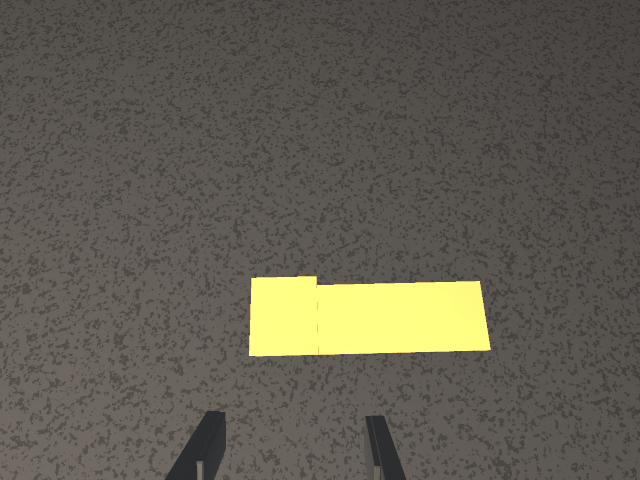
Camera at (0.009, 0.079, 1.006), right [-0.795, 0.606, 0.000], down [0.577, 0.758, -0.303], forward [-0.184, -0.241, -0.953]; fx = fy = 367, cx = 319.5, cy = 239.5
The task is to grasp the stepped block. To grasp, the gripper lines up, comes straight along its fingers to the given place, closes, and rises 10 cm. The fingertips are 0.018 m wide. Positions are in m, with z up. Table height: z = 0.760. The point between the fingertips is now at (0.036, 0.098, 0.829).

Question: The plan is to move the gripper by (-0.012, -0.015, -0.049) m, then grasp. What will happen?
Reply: The fingers miss it, and close on air.

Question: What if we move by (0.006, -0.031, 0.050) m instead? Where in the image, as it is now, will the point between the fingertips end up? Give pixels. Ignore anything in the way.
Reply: (213, 388)

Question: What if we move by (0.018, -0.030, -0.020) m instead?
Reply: (232, 395)
